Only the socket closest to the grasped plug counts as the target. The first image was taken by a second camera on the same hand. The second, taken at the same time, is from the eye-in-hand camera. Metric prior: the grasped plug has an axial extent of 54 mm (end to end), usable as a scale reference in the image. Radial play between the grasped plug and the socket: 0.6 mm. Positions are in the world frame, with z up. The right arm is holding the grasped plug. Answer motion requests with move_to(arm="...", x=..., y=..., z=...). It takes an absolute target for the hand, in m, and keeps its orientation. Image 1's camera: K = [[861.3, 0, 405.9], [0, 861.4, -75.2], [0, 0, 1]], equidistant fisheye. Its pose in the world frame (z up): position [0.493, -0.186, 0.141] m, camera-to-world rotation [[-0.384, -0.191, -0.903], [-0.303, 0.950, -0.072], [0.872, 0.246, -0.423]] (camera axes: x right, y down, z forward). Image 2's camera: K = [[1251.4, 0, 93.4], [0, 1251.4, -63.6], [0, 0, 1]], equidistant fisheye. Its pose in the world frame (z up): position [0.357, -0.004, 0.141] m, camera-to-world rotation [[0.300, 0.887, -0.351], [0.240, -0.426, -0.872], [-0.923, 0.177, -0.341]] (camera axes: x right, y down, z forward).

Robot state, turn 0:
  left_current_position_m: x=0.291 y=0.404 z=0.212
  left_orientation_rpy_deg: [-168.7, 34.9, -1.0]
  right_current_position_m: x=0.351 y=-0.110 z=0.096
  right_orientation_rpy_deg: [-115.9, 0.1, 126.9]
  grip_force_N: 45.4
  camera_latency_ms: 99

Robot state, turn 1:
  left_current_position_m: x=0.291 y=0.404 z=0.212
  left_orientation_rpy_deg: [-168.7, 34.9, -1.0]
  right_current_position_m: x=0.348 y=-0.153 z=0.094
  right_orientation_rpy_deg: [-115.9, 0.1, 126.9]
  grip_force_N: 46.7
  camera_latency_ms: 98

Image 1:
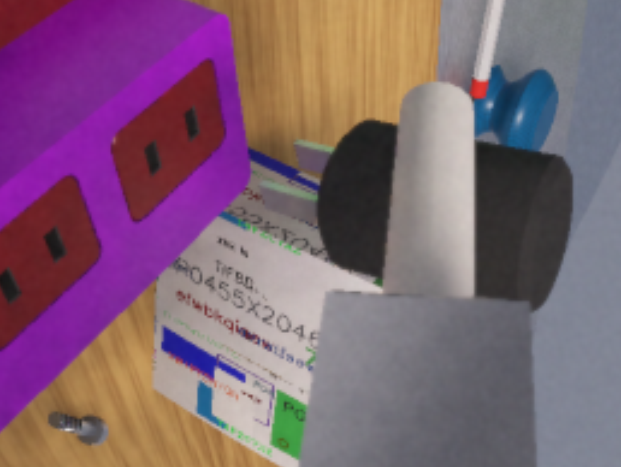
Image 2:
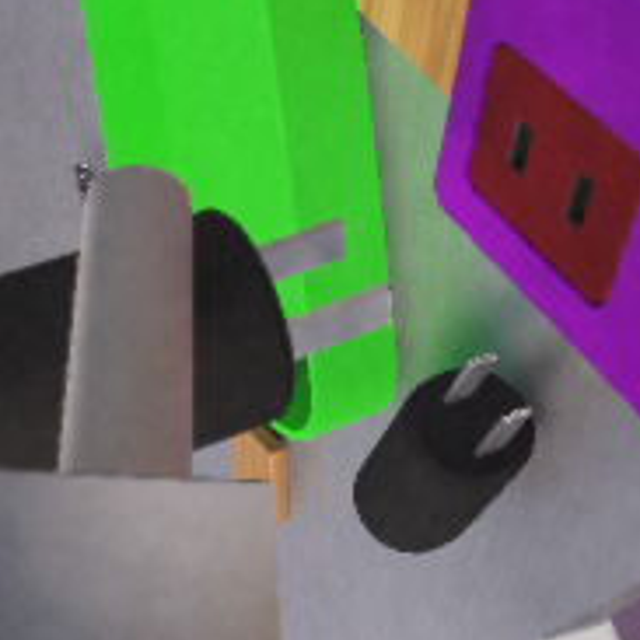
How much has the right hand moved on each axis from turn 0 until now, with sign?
x=-0.003 y=-0.043 z=-0.002

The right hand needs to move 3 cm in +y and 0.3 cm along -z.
move_to(arm="right", x=0.348, y=-0.123, z=0.091)
